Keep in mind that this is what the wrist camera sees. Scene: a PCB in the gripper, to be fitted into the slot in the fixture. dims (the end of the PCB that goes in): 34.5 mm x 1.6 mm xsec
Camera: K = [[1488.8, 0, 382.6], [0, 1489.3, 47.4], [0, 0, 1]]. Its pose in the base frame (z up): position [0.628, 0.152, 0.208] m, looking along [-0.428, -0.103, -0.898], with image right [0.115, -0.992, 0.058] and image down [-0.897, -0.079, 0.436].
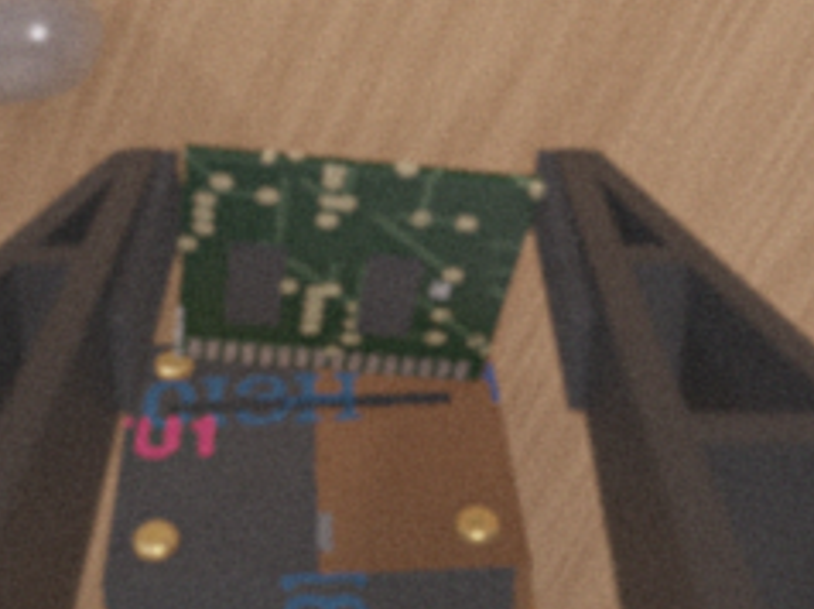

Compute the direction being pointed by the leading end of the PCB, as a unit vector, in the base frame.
[-0.93, -0.01, -0.37]

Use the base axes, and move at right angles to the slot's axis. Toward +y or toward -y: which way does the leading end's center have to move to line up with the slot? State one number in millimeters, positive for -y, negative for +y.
-2

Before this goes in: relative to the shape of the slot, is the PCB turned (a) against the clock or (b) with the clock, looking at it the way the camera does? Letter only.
b

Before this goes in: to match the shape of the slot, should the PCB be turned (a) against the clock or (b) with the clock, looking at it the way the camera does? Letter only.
a

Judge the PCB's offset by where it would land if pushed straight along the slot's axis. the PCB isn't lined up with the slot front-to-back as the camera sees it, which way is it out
forward, toward the camera

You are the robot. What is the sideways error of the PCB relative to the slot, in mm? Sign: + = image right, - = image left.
+2 mm

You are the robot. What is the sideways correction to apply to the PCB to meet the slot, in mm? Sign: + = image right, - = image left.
-2 mm

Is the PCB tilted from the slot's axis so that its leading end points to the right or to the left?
Left

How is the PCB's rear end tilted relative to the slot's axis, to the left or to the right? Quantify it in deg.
6° right
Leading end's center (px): (329,364)
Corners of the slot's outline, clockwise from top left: (169,401), (450,390), (452,403), (168,415)
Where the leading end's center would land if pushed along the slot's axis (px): (331,472)

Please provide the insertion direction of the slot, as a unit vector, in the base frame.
[-0.99, -0.12, 0.00]

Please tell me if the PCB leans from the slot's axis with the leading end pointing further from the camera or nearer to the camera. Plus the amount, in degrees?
22° further

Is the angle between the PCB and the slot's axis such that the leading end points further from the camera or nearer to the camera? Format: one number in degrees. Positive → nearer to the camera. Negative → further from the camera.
-22
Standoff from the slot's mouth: 16 mm
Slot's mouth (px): (310,402)
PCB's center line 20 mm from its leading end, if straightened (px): (325,214)
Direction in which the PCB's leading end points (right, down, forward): [-0.12, 0.67, 0.73]

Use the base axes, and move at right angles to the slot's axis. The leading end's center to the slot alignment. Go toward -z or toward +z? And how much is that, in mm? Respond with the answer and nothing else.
13 mm -z
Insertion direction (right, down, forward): [0.00, 0.90, 0.44]
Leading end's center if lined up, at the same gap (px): (307,299)
